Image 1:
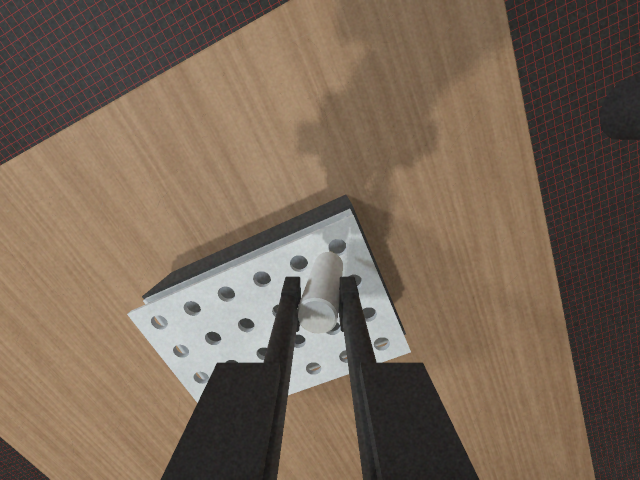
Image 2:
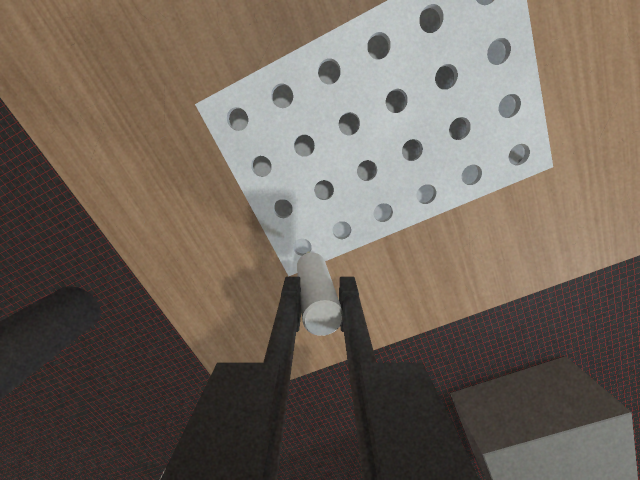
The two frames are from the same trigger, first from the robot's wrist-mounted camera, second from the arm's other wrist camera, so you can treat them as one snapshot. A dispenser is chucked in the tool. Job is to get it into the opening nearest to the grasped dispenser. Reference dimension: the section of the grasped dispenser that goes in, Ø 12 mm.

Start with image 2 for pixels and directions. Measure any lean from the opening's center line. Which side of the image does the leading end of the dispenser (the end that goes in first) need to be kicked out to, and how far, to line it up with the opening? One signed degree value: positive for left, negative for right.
-7°
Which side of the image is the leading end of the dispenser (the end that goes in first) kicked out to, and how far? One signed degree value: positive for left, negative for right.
7°
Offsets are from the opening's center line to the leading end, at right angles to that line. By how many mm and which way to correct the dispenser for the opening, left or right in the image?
5 mm left
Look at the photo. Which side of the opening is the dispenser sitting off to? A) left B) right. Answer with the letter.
B
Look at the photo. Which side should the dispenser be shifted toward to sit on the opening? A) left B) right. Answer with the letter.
A
